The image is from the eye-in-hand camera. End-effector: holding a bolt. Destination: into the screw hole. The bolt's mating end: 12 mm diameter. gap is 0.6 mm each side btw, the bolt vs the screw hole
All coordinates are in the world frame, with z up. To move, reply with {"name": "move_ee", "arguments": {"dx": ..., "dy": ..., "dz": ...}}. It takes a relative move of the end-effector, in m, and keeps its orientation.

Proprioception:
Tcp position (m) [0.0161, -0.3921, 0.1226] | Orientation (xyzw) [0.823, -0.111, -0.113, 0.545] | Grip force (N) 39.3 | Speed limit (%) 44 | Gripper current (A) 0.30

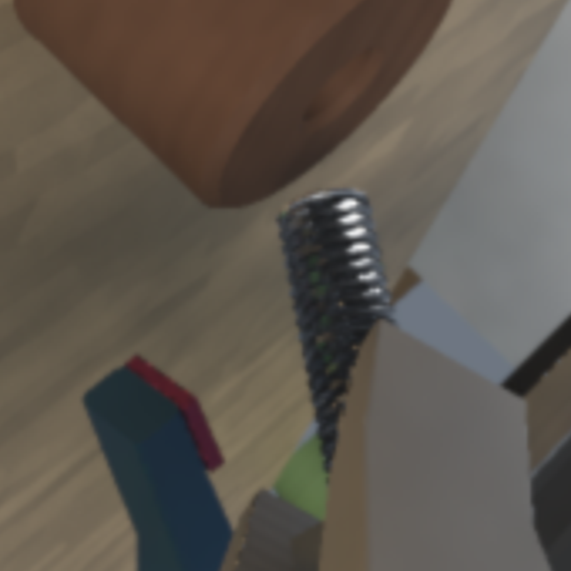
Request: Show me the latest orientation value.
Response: [0.823, -0.111, -0.113, 0.545]
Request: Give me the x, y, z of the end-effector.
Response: [0.0161, -0.3921, 0.1226]
